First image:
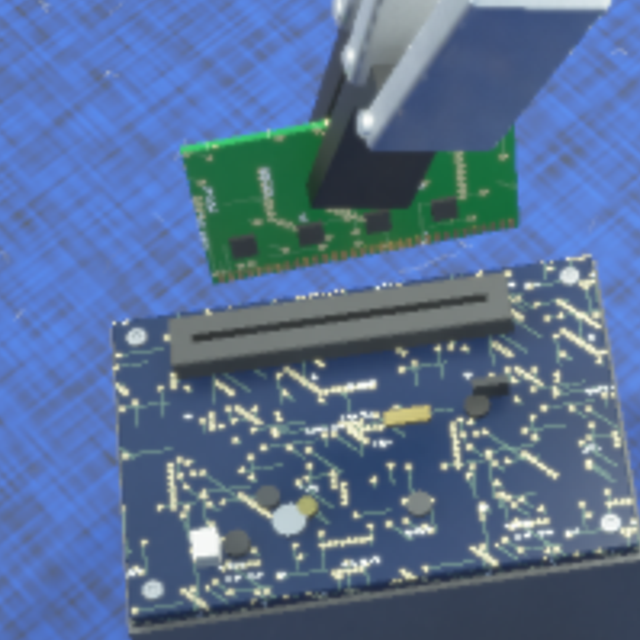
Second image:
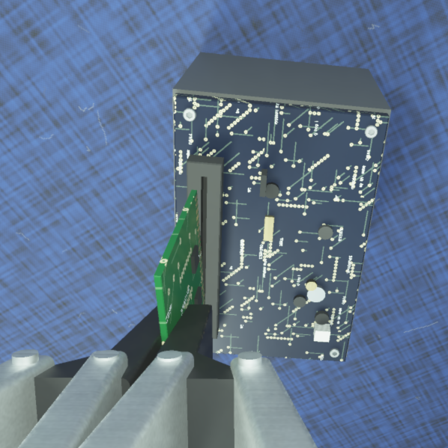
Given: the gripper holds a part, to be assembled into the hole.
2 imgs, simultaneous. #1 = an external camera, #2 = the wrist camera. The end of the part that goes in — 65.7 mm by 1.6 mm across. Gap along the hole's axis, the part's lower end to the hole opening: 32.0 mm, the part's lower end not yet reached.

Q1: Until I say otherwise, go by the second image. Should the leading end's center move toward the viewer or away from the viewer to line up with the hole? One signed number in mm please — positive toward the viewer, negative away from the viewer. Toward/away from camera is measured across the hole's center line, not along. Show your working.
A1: The second image: leading end at (201, 285), hole at (203, 258)
The first image: leading end at (366, 253), hole at (340, 317)
Let g be the gap along the axis, d the offset away from the second image's camera, and s the offset to the right in the second image
s ≈ 1.8 mm
In the second image it looks 8.5 mm out along the axis: 0.52 g + 0.85 d - 0.01 s = 8.5
In the first image it looks 8.5 mm across the axis (right is positive): -0.95 d - 0.3 s = 8.5
Solving: g = 31.9 mm, d = -9.5 mm
Final answer: -9.5
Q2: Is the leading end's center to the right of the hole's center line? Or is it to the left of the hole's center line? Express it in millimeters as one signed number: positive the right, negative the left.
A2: 1.8
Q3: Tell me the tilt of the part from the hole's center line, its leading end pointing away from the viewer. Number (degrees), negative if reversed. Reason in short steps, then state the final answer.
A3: Leading end at (201, 285)
10 mm back along its center line: (196, 302)
If it were straight, that would be at (196, 303)
The difference has a component of 0.7 px toward the viewer
At about 2.68 px/mm, that's 0.7 / 2.68 = 0.3 mm
Its back end leans asin(0.3 / 10) = 2° that way, so its leading end points away from the viewer
Final answer: 2
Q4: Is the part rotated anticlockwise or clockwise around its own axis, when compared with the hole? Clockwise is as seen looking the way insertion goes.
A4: Anticlockwise
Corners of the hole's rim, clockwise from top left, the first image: (194, 334), (483, 293), (484, 301), (195, 342)
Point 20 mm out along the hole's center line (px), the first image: (329, 272)
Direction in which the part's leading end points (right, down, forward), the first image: [0.00, 0.52, 0.85]
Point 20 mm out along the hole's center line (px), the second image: (195, 287)
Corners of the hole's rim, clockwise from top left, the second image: (201, 178), (207, 178), (204, 327), (199, 327)
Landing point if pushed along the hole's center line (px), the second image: (213, 238)
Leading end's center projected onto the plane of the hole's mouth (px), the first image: (381, 326)
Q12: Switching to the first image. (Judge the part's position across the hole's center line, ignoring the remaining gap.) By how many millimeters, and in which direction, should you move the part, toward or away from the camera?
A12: 4.4 mm away from the camera
